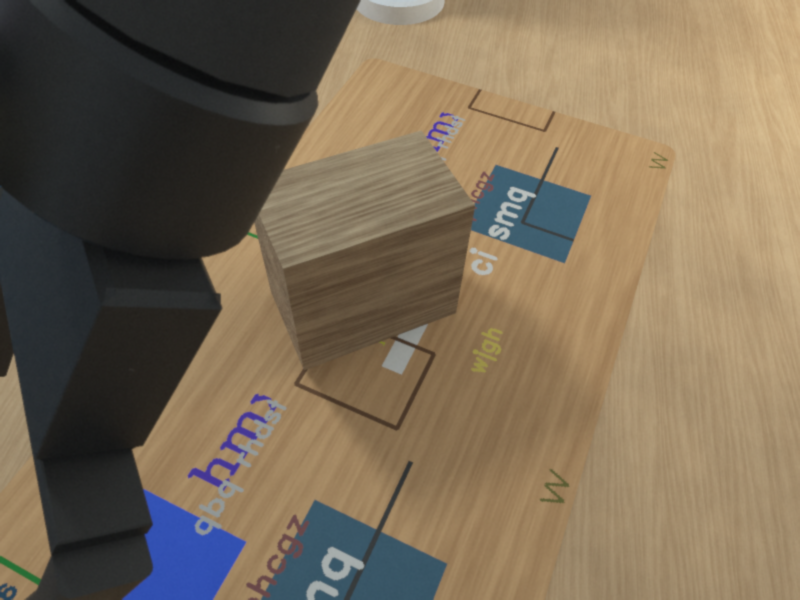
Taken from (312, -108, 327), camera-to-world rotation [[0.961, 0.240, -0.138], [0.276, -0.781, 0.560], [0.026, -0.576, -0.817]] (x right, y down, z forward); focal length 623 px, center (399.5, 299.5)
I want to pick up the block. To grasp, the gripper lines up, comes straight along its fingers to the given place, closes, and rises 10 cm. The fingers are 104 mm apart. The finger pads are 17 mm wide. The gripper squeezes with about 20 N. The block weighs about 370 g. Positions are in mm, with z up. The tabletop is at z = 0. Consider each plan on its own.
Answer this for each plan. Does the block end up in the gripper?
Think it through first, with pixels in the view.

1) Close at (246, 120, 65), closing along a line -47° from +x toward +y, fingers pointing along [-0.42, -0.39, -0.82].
Open fingertips: (348, 165) and (431, 290)
Their height above the table: 65 mm
Way in: clear.
The fingers overlap it by 46 mm from their tips.
Width at the pads: 62 mm
Once gripped, the pads press on it head-on.
Weight: about 370 g
Center of mass: (361, 253)
The pads can hold that.
Answer: Yes

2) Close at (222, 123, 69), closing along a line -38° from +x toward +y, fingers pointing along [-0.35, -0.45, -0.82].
Open fingertips: (299, 154) and (400, 265)
Their height above the table: 69 mm
Way in: a finger hits the block at (451, 206).
Answer: No
